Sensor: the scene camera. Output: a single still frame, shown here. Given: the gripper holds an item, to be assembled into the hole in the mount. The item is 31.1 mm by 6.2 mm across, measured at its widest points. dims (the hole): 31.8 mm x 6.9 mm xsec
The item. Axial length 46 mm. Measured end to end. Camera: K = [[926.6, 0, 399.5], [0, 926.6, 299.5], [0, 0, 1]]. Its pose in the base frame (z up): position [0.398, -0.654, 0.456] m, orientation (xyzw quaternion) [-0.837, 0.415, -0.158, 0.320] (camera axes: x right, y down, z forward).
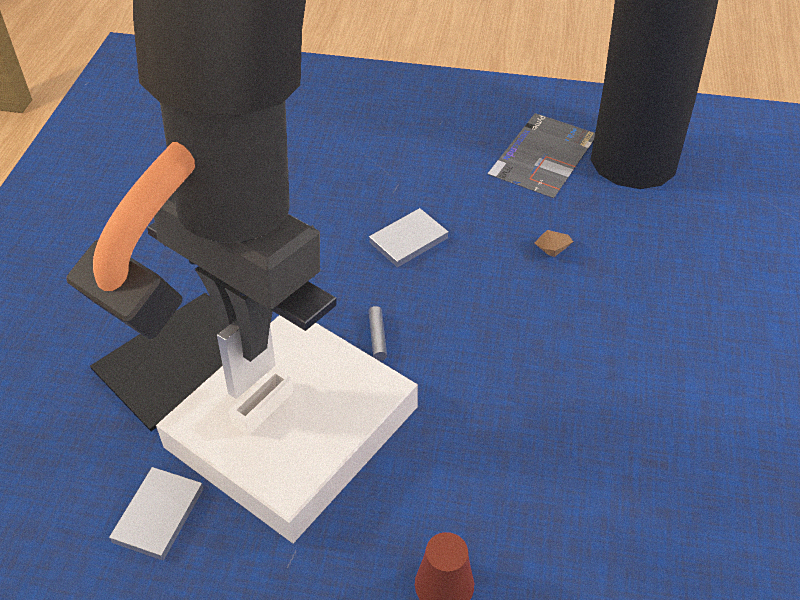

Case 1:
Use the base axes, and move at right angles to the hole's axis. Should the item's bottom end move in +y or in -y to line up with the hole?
-y
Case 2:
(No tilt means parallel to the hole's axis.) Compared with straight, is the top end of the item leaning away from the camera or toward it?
Away
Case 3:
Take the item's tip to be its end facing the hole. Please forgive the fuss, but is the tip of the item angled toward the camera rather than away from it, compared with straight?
Yes
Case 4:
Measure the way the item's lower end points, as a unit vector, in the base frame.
[-0.07, -0.05, -1.00]
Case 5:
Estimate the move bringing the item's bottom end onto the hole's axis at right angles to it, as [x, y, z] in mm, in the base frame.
[-0.1, -4.8, 0.0]
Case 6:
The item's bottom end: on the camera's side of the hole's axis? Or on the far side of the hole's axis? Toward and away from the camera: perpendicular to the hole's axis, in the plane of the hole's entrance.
far side
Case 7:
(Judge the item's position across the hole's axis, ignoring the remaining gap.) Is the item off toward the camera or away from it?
away
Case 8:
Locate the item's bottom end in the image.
(252, 379)
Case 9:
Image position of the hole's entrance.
(260, 394)
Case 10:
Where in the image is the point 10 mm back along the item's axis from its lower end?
(250, 367)
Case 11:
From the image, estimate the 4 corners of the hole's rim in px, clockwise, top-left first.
(236, 410), (275, 373), (284, 379), (245, 416)
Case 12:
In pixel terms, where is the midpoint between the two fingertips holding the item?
(247, 348)
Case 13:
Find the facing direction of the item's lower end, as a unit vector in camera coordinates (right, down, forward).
[0.00, 0.73, 0.68]
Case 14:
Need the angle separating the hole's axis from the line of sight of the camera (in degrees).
36.9 deg
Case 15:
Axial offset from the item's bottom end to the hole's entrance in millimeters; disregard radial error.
9.6 mm
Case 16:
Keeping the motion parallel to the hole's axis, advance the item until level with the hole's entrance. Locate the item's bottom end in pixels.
(254, 390)
